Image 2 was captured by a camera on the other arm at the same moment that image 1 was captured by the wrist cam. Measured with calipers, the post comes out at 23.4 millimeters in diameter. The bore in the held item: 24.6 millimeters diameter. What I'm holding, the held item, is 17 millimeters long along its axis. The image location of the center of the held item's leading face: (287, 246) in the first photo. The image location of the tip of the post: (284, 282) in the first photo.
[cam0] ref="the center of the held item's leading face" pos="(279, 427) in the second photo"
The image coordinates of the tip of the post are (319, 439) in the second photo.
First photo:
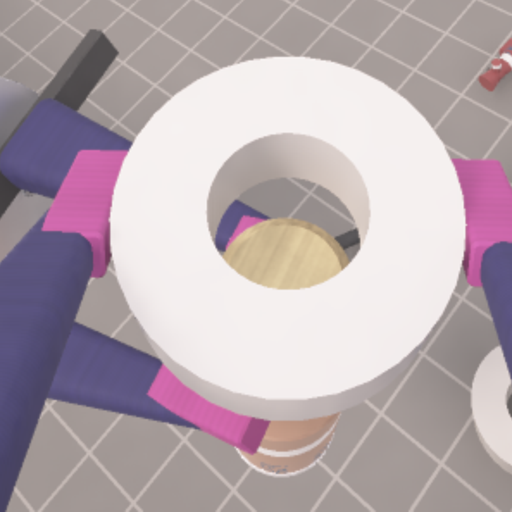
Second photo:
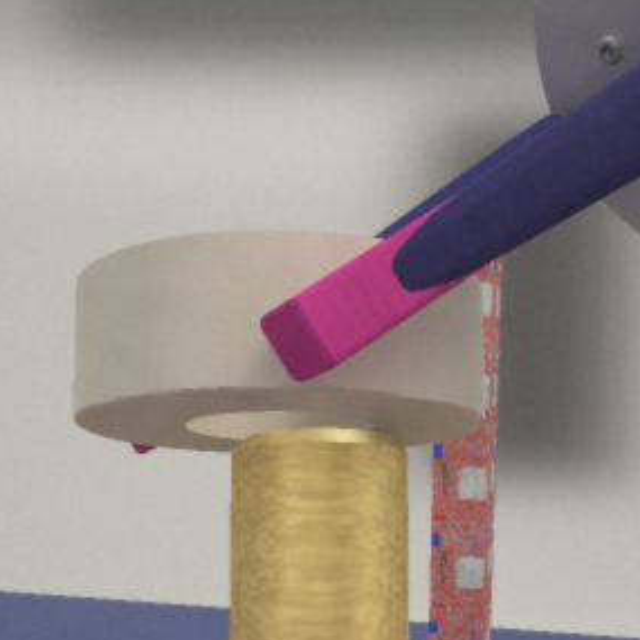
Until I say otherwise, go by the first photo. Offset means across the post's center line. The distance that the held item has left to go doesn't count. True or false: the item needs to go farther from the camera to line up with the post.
False
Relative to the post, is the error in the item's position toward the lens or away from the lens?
Away from the lens
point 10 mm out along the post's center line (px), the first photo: (285, 262)
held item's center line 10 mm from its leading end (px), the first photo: (288, 224)
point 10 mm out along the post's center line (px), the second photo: (319, 365)
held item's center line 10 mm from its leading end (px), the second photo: (280, 352)
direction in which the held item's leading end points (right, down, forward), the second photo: [0.00, 0.99, -0.10]
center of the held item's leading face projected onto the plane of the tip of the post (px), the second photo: (279, 437)
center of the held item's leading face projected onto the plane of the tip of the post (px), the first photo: (287, 248)
